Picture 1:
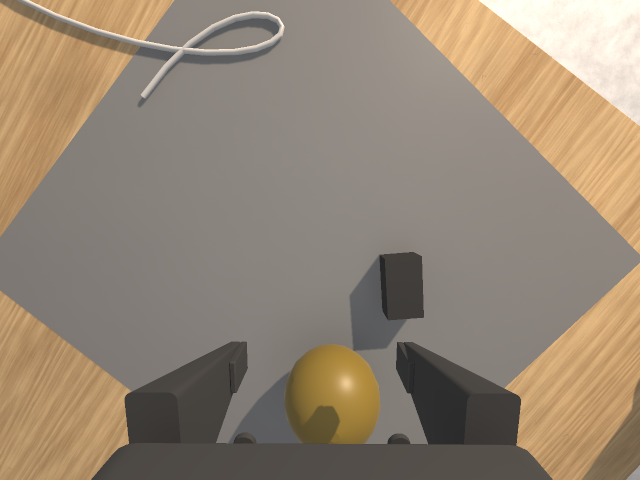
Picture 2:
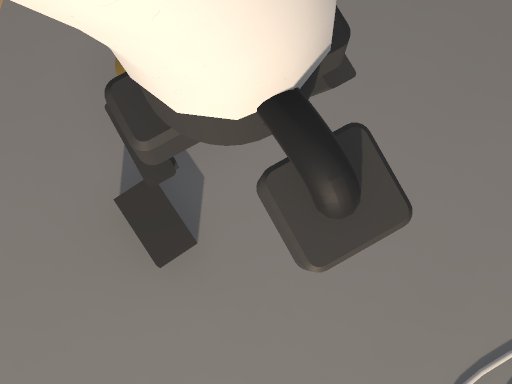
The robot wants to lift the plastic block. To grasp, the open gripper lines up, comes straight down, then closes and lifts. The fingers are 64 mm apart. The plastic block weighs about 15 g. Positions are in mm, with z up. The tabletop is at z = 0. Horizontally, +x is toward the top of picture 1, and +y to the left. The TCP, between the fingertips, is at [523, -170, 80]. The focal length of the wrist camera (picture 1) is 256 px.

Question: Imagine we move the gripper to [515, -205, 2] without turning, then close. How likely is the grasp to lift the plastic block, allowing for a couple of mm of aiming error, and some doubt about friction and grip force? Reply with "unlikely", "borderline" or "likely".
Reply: unlikely
